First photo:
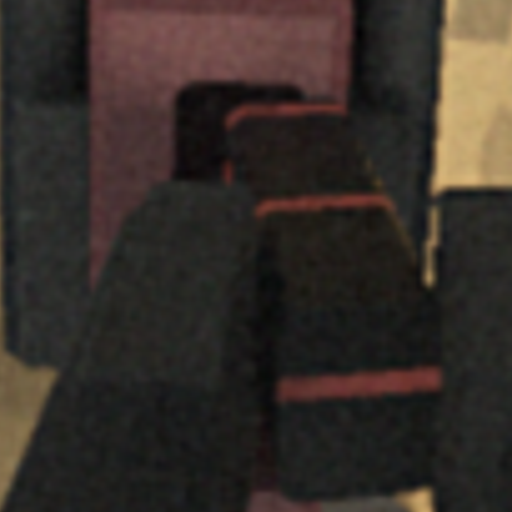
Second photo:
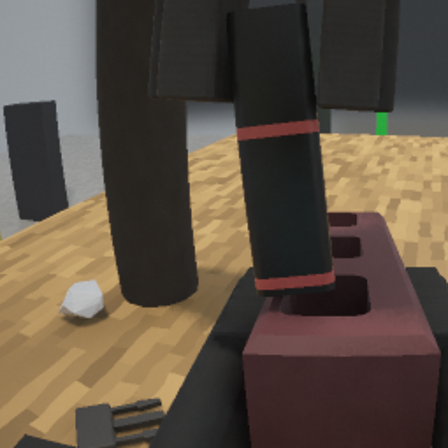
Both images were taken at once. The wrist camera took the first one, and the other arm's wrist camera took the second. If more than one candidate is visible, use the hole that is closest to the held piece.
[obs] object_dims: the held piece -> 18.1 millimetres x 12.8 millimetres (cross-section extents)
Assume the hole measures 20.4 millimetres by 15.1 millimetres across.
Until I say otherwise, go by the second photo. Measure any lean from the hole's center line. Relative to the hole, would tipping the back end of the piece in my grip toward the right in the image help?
Yes

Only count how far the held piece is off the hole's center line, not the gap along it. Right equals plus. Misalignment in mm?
-5 mm

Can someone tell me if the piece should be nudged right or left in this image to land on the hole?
It should be nudged right.

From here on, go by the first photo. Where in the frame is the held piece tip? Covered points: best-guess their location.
(287, 181)

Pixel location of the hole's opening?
(240, 170)

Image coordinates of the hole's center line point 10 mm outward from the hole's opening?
(240, 205)

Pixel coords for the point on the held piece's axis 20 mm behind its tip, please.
(313, 264)

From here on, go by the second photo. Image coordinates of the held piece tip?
(298, 277)

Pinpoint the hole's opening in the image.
(326, 293)

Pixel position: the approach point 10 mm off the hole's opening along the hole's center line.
(325, 239)

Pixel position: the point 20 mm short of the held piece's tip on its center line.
(285, 165)

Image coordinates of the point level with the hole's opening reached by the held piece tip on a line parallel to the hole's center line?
(298, 293)

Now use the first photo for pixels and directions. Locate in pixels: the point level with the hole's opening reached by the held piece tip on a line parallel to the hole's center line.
(286, 171)

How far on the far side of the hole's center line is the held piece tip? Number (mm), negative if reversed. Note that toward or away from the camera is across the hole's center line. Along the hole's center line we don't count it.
0
